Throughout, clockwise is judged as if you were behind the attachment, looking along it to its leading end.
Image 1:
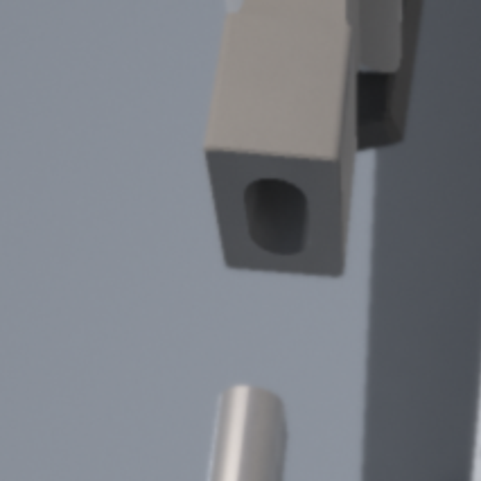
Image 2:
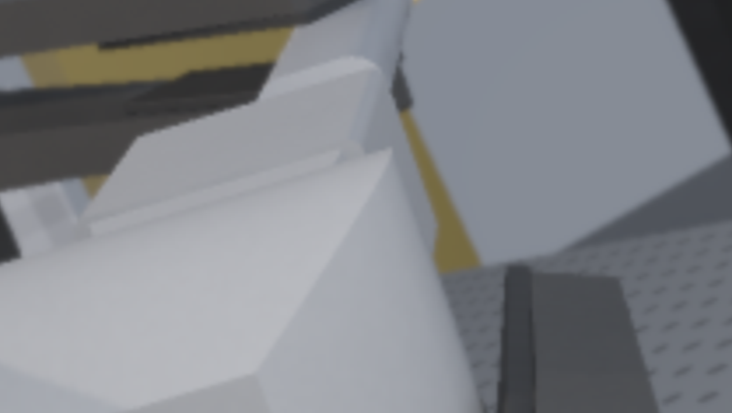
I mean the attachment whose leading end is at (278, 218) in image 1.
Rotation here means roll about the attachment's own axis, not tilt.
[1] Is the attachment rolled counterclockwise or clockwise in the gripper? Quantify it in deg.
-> counterclockwise, 21°
